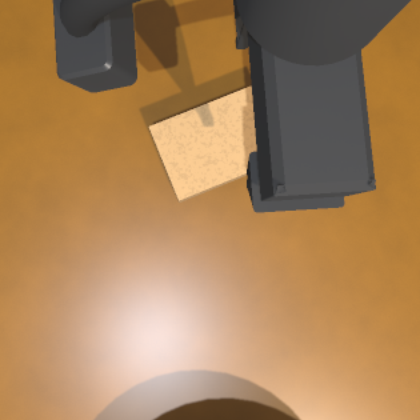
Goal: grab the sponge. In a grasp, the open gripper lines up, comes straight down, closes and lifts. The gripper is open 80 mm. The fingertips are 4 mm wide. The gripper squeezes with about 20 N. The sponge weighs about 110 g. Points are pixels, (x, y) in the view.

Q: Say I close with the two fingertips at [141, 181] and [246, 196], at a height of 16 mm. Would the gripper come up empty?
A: Yes.
